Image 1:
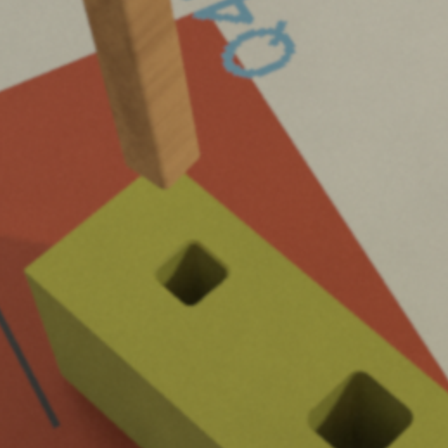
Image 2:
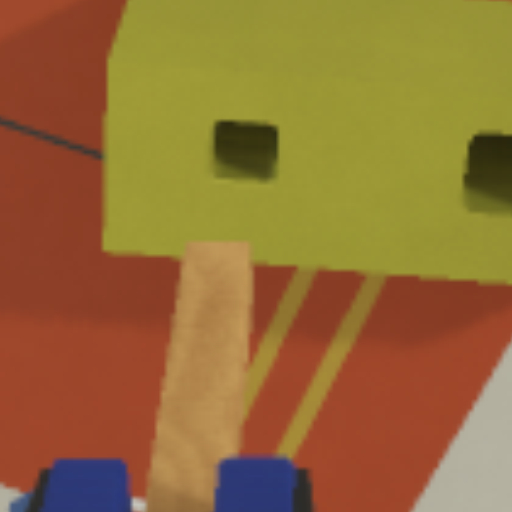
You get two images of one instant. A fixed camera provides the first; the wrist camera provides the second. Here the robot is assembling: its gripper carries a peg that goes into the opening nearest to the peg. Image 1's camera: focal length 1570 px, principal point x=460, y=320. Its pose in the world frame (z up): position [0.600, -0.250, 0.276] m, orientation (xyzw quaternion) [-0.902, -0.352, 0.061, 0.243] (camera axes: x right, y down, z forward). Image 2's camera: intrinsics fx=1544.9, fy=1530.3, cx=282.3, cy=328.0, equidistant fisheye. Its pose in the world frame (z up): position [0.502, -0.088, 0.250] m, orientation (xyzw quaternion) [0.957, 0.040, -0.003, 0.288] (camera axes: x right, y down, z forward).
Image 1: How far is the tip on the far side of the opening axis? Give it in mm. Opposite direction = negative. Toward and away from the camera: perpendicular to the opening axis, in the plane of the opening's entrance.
+0.9
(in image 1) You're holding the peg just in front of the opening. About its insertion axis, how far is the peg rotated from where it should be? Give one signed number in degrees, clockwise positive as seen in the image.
-6°
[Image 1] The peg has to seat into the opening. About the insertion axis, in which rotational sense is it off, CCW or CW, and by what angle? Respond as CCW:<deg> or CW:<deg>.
CCW:6
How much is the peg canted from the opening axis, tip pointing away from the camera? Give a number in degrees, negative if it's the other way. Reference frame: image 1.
+1
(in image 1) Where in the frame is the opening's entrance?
x=190, y=273
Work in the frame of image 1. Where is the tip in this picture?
x=162, y=158
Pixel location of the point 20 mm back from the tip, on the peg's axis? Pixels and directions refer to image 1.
x=142, y=68
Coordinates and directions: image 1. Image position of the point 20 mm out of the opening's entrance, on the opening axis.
x=177, y=200
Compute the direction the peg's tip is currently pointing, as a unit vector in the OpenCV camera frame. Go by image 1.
[-0.04, 0.46, 0.88]
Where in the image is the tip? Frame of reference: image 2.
x=219, y=269
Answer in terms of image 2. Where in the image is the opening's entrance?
x=244, y=153
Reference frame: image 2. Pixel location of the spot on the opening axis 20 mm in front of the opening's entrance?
x=235, y=228
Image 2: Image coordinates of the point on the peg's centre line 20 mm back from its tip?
x=206, y=372
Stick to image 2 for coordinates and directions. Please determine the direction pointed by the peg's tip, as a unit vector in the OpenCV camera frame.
[0.03, -0.57, 0.82]
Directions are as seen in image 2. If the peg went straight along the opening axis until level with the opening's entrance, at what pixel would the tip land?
x=233, y=154
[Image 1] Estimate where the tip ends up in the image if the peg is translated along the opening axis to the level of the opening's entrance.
x=182, y=269
